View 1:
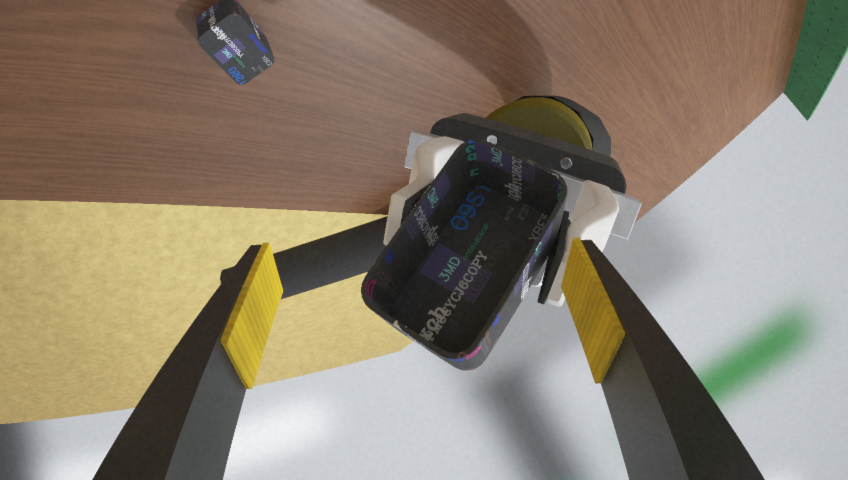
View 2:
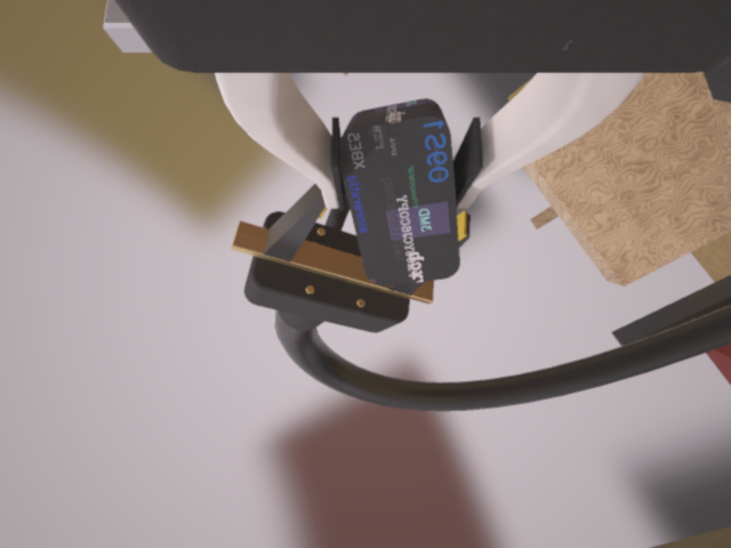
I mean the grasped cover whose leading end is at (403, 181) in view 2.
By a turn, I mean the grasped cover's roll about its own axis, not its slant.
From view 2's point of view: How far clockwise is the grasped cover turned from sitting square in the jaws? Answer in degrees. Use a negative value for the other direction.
-11

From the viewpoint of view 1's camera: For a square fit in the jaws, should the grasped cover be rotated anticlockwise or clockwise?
anticlockwise
